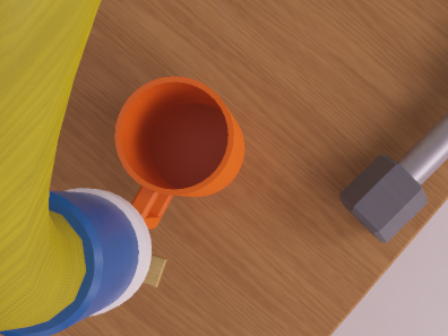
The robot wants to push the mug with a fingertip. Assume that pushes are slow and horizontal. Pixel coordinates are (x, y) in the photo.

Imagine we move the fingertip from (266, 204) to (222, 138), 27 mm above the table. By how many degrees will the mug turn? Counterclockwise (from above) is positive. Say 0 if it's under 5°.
41
